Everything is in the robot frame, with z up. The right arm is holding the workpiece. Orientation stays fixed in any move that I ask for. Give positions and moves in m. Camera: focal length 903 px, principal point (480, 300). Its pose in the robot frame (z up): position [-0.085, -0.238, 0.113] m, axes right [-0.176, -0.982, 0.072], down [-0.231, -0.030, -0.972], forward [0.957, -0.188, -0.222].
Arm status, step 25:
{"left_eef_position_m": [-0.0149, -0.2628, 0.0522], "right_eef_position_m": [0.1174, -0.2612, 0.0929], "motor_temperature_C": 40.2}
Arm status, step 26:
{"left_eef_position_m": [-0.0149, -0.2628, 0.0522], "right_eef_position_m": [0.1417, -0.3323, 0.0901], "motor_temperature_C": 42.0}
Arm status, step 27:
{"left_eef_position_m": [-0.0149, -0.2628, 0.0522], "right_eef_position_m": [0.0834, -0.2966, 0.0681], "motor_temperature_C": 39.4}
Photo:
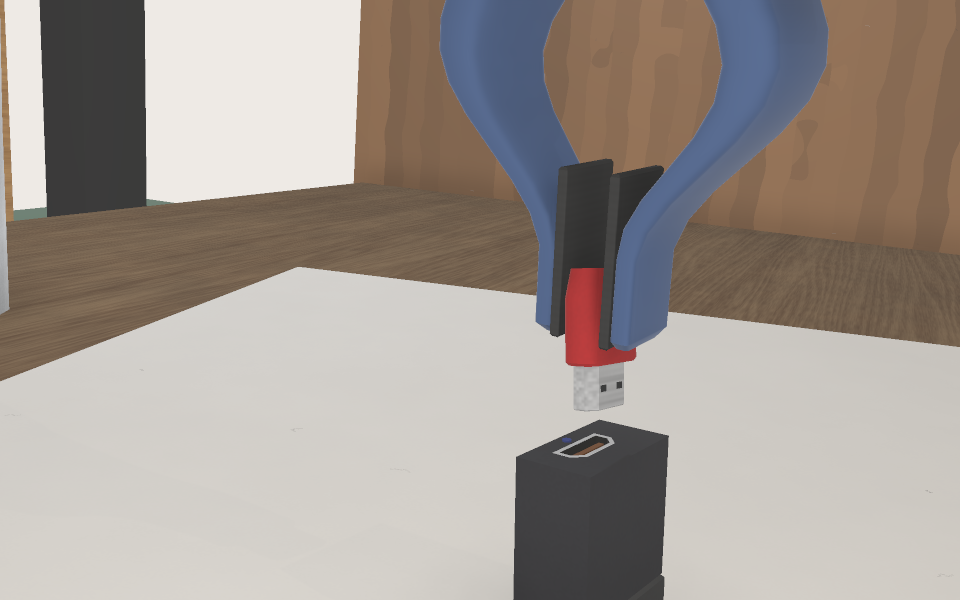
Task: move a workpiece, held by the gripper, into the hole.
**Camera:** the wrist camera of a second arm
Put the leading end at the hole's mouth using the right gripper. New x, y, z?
[0.0882, -0.2961, 0.0577]
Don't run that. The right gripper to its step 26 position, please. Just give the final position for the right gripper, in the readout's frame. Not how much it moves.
[0.1417, -0.3323, 0.0901]
